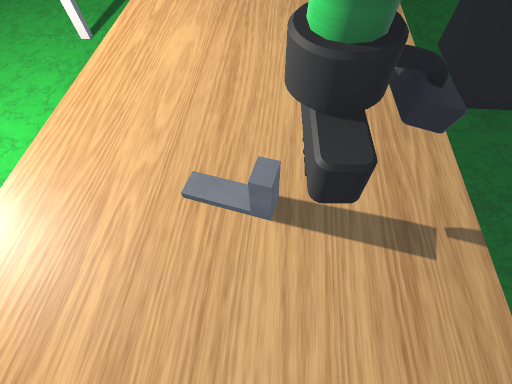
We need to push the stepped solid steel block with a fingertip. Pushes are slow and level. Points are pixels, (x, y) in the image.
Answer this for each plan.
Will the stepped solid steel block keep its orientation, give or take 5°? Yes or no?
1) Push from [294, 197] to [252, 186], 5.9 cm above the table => No
